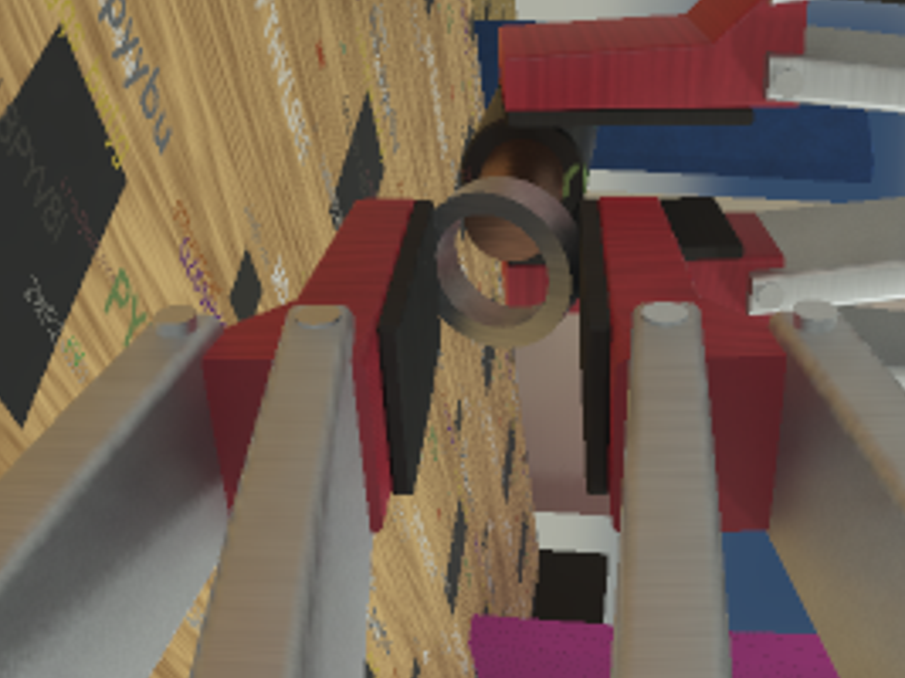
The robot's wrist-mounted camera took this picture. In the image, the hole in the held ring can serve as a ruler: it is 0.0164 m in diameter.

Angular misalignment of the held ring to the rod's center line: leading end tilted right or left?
right

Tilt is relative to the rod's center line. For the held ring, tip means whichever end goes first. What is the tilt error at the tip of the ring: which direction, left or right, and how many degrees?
Right, 15°

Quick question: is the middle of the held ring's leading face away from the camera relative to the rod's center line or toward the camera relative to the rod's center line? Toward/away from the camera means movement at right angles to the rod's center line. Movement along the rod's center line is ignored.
away

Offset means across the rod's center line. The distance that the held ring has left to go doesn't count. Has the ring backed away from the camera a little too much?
Yes

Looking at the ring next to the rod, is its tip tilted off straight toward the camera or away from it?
Its tip is tilted off toward the camera.

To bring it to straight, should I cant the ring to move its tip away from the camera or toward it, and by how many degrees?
Tip away from the camera, 5°

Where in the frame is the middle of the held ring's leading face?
[510, 253]

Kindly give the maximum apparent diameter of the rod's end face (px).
91 px

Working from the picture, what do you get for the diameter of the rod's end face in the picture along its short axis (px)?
83 px

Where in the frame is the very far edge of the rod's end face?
[496, 259]

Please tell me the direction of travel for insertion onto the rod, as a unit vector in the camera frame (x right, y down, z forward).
[0.08, -0.40, 0.91]

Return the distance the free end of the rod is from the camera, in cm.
15.8 cm

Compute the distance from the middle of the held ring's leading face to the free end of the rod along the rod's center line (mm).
3 mm

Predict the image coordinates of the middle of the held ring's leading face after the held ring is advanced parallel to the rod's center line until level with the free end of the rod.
[512, 244]

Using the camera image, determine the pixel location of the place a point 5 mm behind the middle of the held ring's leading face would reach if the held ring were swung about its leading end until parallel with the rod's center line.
[505, 268]
